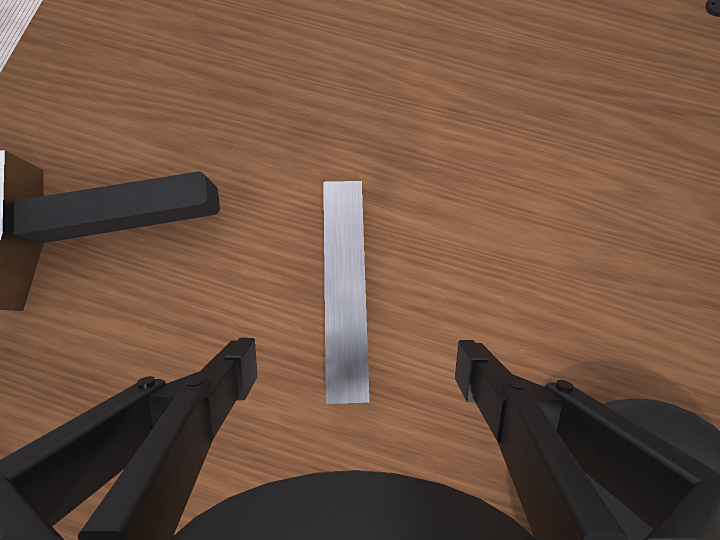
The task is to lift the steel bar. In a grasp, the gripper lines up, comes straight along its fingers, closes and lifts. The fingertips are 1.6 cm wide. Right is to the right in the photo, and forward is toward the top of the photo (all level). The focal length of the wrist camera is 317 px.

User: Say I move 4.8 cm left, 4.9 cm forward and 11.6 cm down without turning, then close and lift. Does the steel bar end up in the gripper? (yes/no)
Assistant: no

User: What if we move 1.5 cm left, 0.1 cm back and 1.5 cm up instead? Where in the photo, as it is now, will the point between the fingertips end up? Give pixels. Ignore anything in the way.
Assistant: (315, 366)

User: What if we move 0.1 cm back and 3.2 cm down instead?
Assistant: (356, 355)

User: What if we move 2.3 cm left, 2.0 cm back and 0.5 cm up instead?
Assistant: (297, 413)

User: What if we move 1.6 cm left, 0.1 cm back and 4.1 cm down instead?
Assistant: (327, 353)
